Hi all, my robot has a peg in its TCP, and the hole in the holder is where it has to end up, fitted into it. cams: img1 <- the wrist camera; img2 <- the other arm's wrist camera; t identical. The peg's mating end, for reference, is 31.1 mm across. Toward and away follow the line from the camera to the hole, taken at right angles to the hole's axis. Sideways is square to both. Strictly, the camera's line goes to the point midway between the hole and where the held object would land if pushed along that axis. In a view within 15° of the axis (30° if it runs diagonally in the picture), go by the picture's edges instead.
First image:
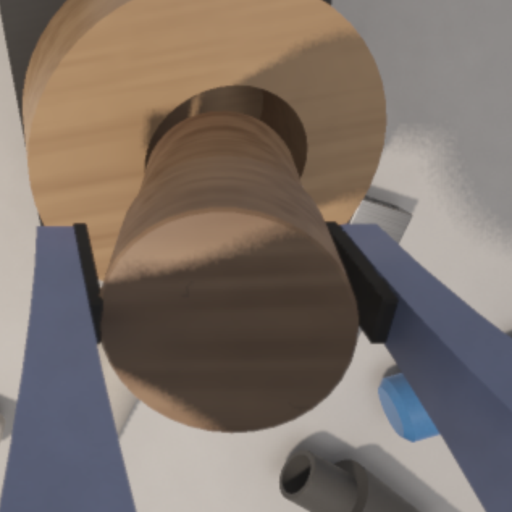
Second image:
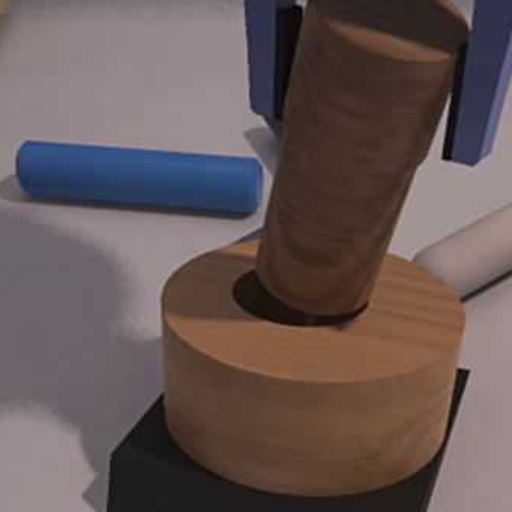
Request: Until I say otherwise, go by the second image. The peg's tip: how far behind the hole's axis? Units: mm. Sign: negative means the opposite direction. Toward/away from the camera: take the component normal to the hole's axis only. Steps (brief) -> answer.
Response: The second image: tip at (313, 277), hole at (300, 293)
The first image: tip at (218, 179), hole at (225, 162)
Let g be the gap along the axis, d the offset away from the second image's camera, and s the offset to the right in the second image
s ≈ 3.0 mm
In the second image it looks 4.2 mm out along the axis: 0.89 g + 0.45 d = 4.2
In the first image it looks 2.5 mm out along the axis: 0.49 g + 0.86 d - 0.13 s = 2.5
Solving: g = 4.2 mm, d = 0.9 mm
=> 0.9
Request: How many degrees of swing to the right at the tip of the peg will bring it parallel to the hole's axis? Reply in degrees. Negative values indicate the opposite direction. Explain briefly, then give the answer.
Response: Tip at (313, 277)
50 mm back along its center line: (363, 104)
If it were straight, that would be at (328, 73)
The difference has a component of 36.6 px to the right
At about 4.53 px/mm, that's 36.6 / 4.53 = 8.1 mm
Its rear end leans asin(8.1 / 50) = 9° that way, so its tip points to the left
=> 9
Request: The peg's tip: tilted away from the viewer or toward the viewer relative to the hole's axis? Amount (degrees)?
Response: Away, 15 degrees
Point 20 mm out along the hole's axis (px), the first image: (251, 204)
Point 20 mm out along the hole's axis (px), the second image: (305, 219)
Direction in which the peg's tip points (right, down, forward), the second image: [-0.22, 0.58, 0.78]
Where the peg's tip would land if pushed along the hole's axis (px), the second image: (312, 292)
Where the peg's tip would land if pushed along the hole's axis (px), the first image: (213, 171)
